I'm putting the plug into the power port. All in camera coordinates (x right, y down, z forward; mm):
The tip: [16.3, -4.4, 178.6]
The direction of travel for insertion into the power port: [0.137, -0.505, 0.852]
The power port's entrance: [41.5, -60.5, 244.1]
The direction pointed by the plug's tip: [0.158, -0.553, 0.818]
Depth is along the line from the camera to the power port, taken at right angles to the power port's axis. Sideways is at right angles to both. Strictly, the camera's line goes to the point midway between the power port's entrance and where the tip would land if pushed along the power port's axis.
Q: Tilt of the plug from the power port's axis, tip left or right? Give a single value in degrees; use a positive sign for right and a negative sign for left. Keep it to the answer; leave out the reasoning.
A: 1
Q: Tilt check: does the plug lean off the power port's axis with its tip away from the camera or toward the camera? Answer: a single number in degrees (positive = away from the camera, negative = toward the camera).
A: -3
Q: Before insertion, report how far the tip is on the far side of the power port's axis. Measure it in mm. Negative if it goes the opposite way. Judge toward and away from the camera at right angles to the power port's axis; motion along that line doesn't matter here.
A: 15
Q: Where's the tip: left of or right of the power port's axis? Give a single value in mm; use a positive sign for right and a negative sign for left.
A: -14
